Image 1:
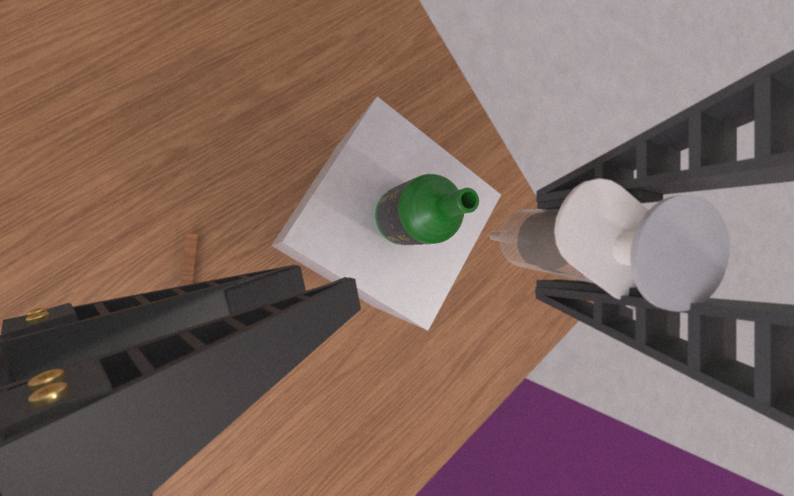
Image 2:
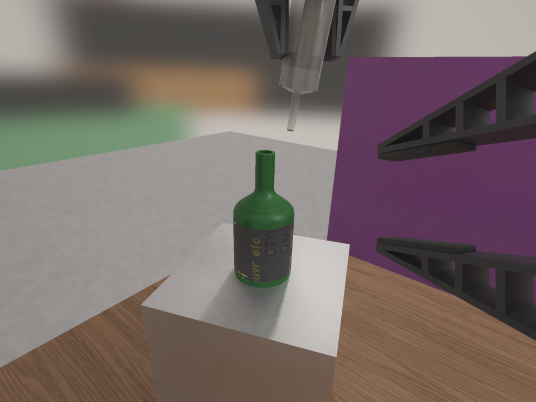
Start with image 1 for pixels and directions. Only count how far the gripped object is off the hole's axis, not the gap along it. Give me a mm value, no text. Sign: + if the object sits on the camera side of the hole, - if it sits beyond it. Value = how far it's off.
-3
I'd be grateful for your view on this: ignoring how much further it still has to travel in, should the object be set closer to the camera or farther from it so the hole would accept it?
closer
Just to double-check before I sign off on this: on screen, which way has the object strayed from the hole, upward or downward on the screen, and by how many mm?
Downward, 16 mm
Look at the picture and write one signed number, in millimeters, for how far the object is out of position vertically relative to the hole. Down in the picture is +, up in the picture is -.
+16 mm
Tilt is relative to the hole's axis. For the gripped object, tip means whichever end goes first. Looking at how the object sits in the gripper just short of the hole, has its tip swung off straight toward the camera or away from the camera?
Its tip has swung 7.3° away from the camera.
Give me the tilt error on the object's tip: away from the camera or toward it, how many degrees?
Away from the camera, 7.3°
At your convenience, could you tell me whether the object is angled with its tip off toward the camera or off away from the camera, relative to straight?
Away
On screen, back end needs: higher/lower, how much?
Higher, 4.0°
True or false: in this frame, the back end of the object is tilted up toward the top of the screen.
False
